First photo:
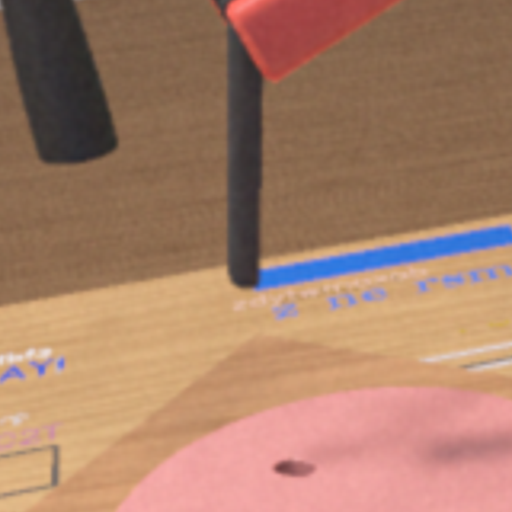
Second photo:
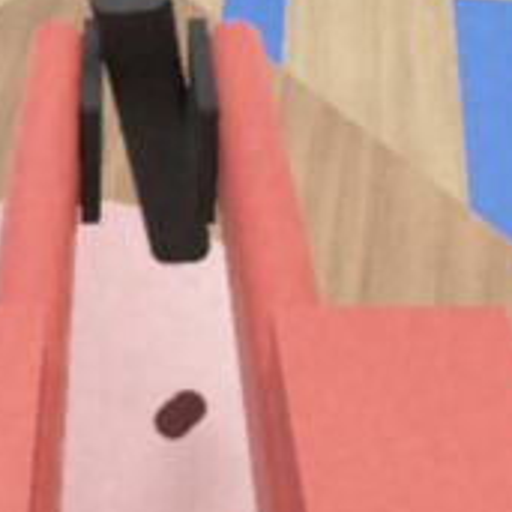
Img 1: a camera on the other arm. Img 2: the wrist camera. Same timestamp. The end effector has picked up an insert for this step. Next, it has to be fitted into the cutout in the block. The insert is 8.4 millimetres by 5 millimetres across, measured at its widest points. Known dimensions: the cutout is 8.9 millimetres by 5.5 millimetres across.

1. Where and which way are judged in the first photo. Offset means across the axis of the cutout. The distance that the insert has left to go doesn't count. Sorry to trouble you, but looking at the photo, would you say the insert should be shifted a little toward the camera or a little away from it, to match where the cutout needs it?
away

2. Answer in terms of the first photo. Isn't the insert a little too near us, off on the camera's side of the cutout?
Yes

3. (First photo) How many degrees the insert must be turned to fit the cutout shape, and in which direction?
42° counterclockwise

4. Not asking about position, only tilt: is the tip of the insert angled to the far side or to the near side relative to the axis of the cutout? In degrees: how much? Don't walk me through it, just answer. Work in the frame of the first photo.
5 degrees to the far side

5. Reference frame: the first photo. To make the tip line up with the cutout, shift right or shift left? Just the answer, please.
Right

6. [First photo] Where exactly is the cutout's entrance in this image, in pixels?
(294, 467)

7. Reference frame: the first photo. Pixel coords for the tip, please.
(243, 278)

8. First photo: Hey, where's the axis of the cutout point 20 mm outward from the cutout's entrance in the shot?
(274, 375)

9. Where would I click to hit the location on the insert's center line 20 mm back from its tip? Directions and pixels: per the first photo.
(244, 171)

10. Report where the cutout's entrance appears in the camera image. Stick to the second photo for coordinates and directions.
(180, 414)

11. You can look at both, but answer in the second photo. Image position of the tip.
(180, 247)

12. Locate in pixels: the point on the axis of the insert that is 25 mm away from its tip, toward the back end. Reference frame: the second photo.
(163, 160)

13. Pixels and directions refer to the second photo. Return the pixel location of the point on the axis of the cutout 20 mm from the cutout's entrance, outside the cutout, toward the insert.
(183, 341)

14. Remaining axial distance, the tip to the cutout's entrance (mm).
40.1 mm

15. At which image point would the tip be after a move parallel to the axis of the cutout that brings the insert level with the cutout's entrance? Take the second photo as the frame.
(175, 403)

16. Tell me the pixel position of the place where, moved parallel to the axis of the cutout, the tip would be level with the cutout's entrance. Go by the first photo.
(287, 471)
